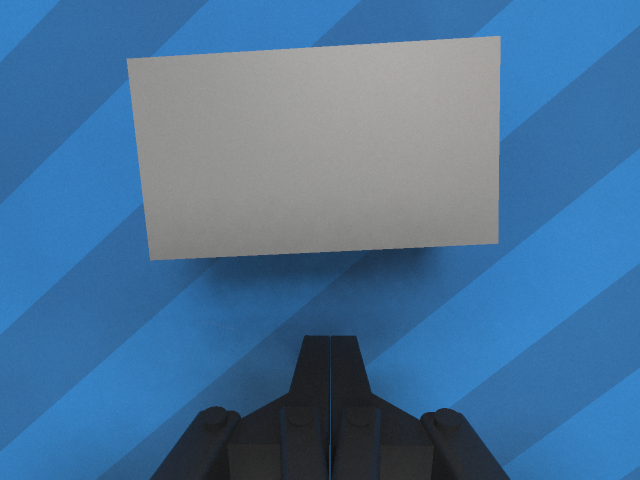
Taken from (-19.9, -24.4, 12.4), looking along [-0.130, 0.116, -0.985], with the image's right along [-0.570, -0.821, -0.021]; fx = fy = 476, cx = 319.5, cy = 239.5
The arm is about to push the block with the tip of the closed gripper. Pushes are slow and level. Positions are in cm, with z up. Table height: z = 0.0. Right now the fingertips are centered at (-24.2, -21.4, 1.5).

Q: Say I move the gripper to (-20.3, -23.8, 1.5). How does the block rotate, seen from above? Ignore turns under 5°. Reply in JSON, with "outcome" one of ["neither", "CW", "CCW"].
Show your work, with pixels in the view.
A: The push goes from (330, 375) to (319, 185).
In the view, it goes mostly up.
The center of mass is at (319, 154).
The push's line passes through the center of mass.
Pushing up, through the center of mass, slides it with almost no turn.
Answer: {"outcome": "neither"}

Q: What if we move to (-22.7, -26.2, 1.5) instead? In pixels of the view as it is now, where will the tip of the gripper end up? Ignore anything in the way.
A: (464, 215)
